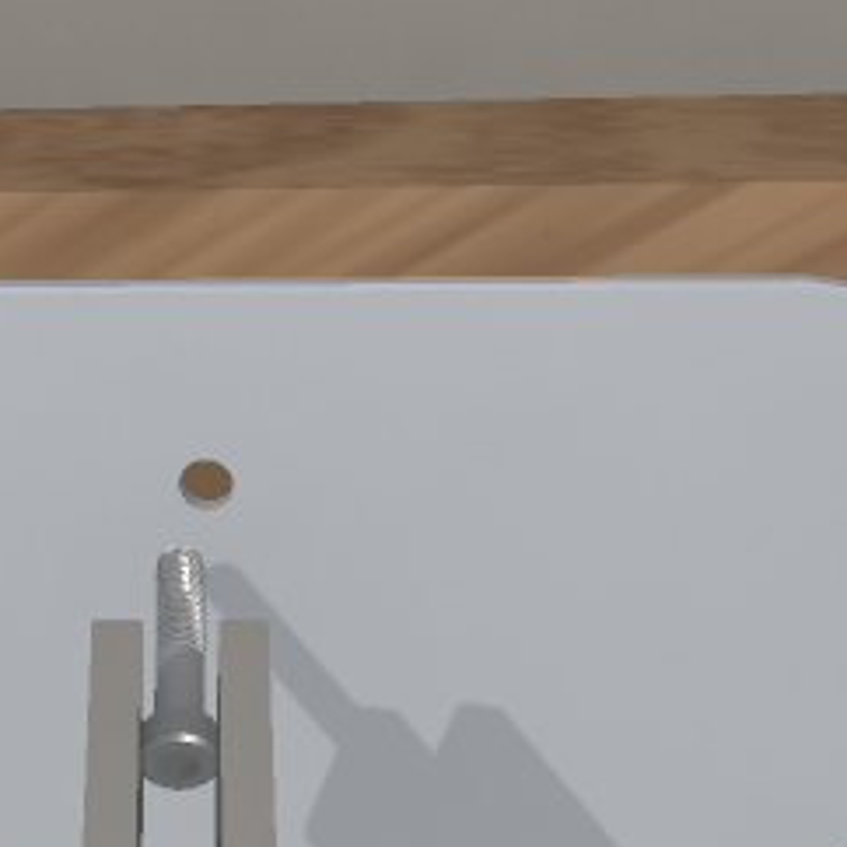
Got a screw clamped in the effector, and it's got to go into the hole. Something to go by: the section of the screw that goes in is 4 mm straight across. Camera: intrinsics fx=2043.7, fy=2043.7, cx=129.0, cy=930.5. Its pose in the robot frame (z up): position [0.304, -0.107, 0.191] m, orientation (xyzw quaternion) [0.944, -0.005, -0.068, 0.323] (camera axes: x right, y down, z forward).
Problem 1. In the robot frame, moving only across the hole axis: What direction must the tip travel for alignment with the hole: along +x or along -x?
+x

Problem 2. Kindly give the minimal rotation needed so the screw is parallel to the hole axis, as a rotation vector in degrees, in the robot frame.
[-14, -5, 0]

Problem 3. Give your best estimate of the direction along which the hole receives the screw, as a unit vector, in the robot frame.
[0.00, 0.00, -1.00]

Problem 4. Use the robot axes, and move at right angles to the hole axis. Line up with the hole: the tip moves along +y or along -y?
+y

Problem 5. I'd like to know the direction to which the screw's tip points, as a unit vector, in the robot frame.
[-0.09, 0.24, -0.97]

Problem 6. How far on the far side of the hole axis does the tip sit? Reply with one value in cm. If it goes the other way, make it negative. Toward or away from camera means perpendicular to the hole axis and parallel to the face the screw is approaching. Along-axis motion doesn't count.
+0.56

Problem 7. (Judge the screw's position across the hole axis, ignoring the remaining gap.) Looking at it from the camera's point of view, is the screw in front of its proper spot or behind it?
behind

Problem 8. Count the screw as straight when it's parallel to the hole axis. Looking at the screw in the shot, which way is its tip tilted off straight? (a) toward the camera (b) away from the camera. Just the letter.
a

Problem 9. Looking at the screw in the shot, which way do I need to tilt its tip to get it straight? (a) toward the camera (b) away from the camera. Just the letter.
b

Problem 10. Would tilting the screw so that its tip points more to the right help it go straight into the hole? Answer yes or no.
yes

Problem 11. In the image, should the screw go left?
No
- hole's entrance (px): (206, 485)
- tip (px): (180, 563)
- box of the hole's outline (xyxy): [179, 459, 233, 510]
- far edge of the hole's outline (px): (200, 509)
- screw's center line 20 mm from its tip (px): (179, 740)
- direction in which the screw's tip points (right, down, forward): [0.02, -0.78, 0.62]
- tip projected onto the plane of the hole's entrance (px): (184, 543)
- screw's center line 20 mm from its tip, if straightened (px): (152, 689)
